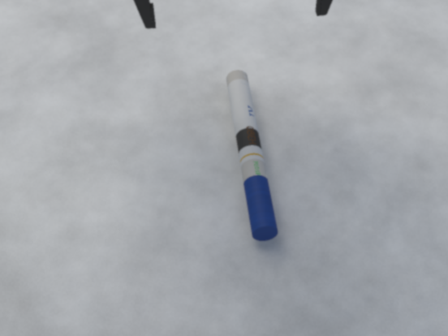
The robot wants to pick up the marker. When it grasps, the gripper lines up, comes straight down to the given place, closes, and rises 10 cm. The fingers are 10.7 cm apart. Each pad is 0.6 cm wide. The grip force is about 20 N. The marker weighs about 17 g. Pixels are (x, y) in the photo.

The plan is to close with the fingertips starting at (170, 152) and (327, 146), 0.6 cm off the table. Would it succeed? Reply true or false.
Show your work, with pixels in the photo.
Way in: clear.
The fingers overlap it by 1.0 cm from their tips.
Width at the pads: 1.6 cm
Once gripped, the pads press on it head-on.
Weight: about 17 g
Center of mass: (249, 148), 0.1 cm horizontally from the middle of where it's gripped
The pads can hold that.
Answer: true
